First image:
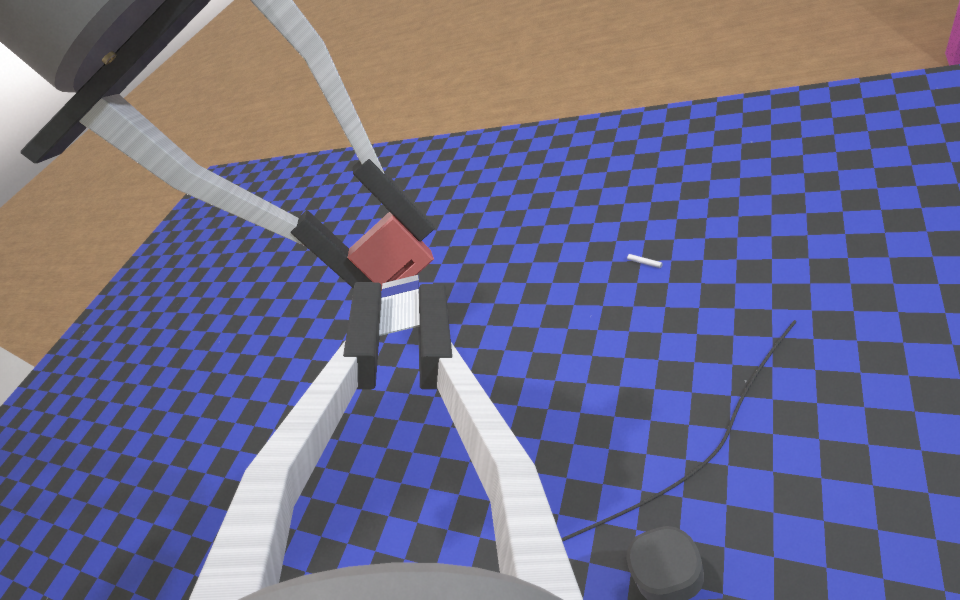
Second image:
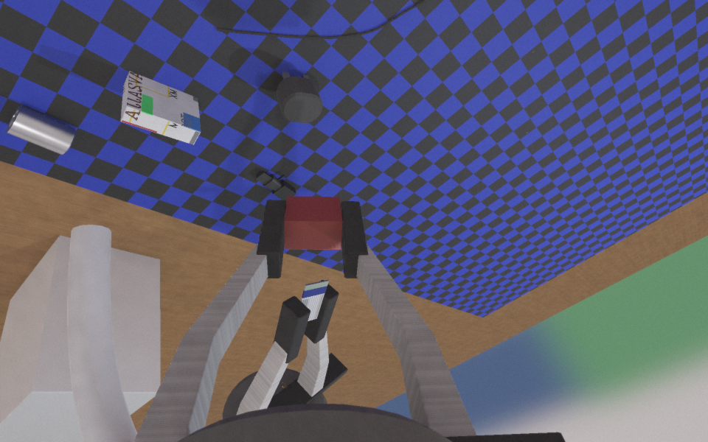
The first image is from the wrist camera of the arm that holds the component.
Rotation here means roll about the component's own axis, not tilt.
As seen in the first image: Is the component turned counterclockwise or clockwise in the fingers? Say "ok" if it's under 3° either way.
Counterclockwise
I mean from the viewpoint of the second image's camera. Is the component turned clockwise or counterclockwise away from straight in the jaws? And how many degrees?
Clockwise, 18.2°
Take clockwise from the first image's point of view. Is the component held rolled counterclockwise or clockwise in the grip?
Counterclockwise
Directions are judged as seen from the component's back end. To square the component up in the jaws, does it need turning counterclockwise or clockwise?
Clockwise
